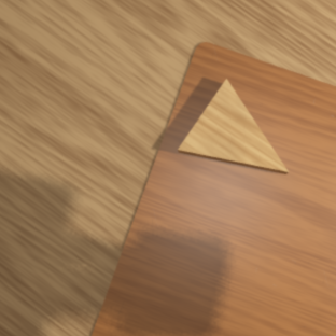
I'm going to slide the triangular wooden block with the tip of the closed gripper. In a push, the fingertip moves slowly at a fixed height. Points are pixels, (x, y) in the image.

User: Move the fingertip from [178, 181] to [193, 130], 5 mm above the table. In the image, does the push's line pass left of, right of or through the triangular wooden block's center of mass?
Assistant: Left of it

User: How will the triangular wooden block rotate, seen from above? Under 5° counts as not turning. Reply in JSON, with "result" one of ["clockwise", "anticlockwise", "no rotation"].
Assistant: {"result": "clockwise"}
